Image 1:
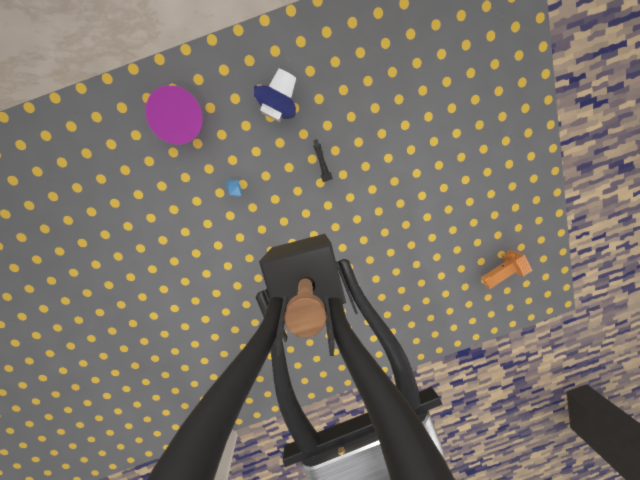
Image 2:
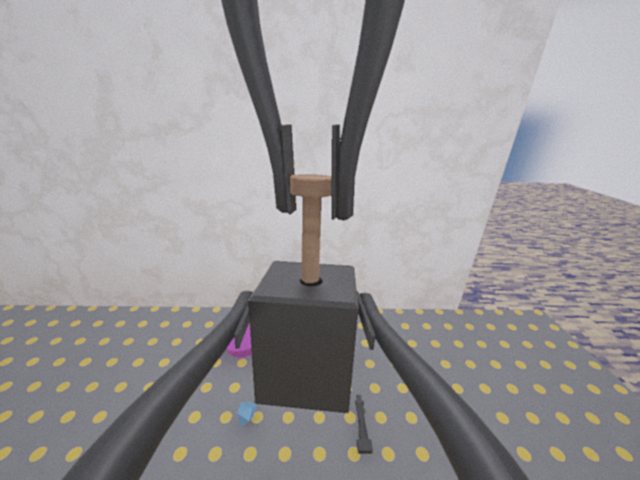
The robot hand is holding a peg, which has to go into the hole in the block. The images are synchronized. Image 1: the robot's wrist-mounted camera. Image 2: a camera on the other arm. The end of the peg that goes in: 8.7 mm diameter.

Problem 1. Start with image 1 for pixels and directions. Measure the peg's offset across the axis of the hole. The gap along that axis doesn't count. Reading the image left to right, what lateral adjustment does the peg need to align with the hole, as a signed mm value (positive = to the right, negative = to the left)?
+1 mm
